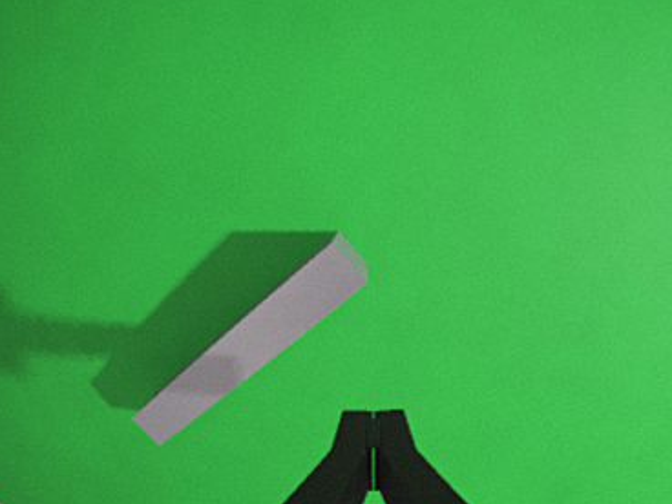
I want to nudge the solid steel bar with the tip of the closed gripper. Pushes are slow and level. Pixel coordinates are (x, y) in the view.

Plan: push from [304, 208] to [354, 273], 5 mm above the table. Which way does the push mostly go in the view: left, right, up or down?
down

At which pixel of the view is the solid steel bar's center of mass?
[237, 350]

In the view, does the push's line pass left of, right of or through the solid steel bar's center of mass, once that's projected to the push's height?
Right of it

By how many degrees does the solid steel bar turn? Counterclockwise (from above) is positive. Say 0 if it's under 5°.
-19
